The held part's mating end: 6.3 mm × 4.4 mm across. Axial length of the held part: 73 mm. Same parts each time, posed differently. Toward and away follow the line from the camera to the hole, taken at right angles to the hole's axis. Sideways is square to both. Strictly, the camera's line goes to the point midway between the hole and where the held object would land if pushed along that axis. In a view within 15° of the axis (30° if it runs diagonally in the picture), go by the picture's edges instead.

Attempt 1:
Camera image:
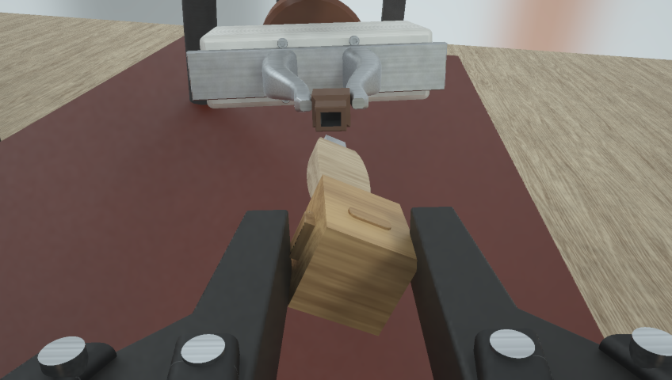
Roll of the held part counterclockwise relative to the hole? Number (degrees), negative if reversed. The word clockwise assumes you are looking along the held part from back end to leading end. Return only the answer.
-25.3

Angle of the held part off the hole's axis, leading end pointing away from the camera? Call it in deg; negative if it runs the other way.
-1.1

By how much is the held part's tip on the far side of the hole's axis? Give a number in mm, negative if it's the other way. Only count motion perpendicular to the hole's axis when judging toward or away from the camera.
3

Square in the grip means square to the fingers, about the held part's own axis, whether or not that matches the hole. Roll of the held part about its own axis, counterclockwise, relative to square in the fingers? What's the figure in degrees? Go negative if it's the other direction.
-25.3
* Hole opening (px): [330, 119]
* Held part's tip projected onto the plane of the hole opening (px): [333, 128]
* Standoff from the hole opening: 17 mm

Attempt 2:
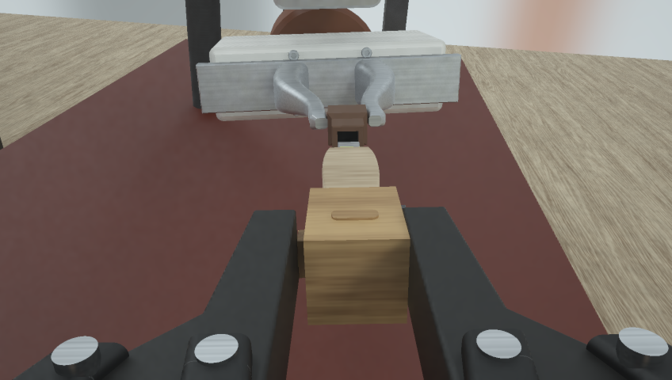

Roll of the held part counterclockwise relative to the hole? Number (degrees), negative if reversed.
0.0

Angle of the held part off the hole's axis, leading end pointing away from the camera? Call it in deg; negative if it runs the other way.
0.0

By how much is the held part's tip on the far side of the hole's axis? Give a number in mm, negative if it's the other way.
0

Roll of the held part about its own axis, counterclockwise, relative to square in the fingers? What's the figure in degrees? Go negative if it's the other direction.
0.0
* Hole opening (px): [348, 138]
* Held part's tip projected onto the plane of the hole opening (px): [348, 138]
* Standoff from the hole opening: 10 mm

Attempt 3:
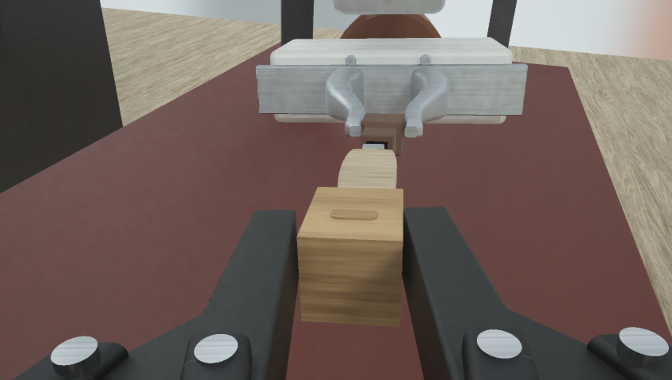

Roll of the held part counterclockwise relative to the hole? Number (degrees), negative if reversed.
0.0

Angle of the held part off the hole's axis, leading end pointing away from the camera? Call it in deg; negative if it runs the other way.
2.1

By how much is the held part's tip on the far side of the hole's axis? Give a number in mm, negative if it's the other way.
-1

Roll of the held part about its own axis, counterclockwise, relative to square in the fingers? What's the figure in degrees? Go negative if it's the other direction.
-0.1
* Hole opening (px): [376, 148]
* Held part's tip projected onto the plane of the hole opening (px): [376, 144]
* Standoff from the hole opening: 6 mm

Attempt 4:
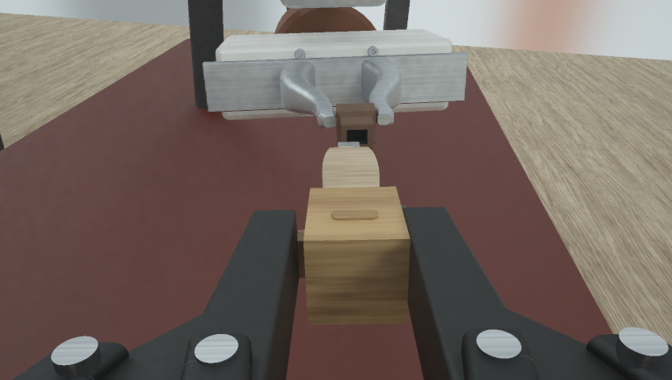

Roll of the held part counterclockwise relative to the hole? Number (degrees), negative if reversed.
0.0

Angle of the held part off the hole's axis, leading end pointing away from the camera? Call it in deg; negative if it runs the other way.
0.0

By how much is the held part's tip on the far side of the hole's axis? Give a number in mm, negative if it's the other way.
0

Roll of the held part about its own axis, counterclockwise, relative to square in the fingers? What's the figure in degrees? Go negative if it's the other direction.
0.0
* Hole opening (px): [357, 137]
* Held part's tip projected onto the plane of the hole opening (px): [348, 138]
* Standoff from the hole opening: 10 mm

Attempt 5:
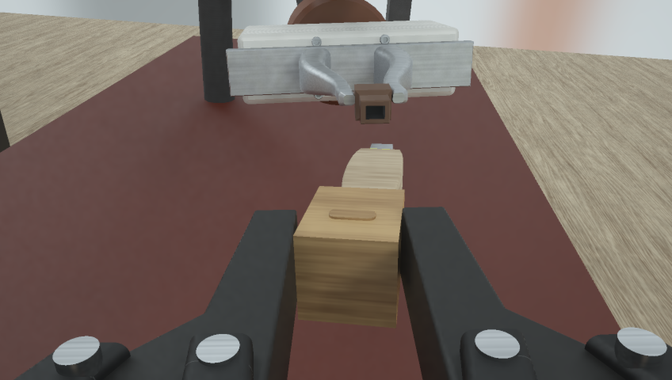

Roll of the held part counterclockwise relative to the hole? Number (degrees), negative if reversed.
0.0

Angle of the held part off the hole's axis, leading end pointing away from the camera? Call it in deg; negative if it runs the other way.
2.9

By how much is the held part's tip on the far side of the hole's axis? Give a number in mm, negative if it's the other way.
4

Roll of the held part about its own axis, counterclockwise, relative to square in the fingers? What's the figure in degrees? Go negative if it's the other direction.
0.0
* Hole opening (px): [375, 112]
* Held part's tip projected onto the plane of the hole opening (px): [375, 124]

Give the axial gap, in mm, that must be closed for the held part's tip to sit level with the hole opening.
Unclear from nearly end-on: probably 24 to 43 mm. A look from the side would help.

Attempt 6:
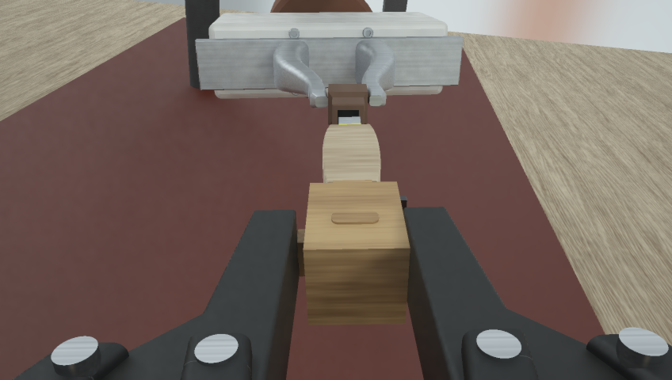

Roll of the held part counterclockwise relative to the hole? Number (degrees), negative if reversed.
1.4

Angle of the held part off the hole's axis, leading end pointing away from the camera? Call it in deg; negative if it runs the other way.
-5.5

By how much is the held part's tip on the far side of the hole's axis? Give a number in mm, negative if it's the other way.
-2

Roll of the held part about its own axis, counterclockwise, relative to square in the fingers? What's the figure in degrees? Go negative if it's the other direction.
0.0
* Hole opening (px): [348, 117]
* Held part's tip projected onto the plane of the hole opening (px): [348, 112]
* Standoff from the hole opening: 12 mm

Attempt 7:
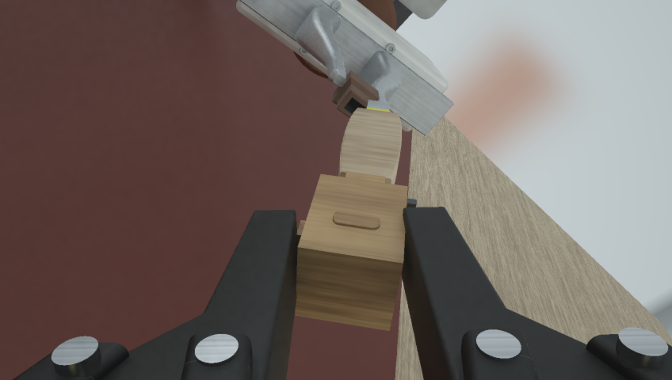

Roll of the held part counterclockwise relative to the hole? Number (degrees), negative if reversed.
31.9

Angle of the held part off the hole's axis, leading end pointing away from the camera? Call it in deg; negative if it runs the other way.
-8.7

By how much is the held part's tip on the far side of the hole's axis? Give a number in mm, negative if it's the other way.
-8

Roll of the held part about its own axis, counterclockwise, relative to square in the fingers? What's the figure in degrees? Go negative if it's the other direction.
-5.5
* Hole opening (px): [355, 108]
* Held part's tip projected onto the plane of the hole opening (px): [375, 83]
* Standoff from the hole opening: 30 mm

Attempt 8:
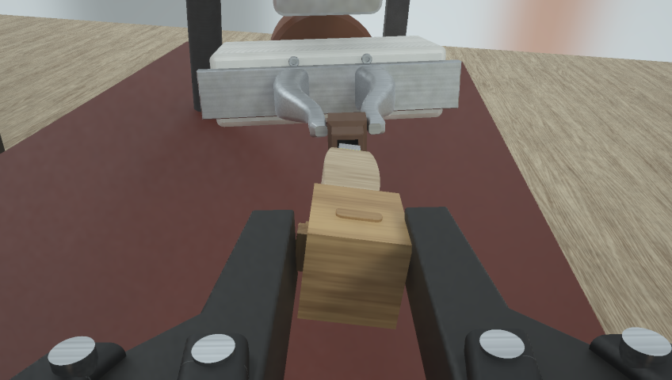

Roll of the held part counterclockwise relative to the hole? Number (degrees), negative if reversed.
-8.5

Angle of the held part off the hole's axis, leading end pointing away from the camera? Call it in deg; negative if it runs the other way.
0.6

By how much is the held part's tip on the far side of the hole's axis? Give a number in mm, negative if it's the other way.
-2

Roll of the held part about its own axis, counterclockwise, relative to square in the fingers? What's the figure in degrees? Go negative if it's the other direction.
-8.5
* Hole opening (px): [347, 146]
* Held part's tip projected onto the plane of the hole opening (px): [348, 141]
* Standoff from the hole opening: 9 mm
